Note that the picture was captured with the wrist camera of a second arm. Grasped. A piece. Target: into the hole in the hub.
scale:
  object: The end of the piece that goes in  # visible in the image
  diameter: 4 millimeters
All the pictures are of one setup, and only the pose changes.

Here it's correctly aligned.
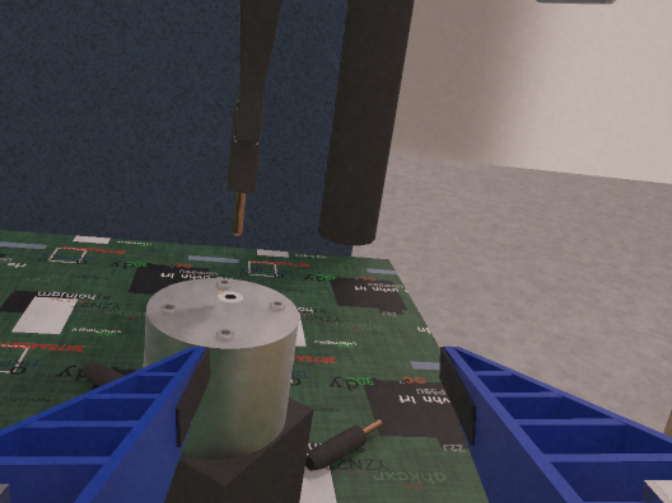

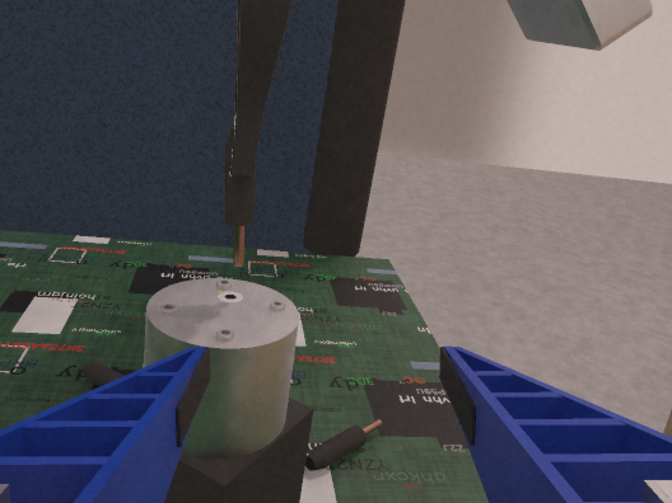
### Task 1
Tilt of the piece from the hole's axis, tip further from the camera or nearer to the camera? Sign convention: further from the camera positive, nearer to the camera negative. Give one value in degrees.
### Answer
0
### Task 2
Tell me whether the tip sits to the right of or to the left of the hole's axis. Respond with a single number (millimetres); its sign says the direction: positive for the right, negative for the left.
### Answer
2
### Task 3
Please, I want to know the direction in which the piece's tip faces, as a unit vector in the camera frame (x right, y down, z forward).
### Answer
[-0.06, 0.94, 0.32]
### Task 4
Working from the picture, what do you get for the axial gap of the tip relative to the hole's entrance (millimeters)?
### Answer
14 mm
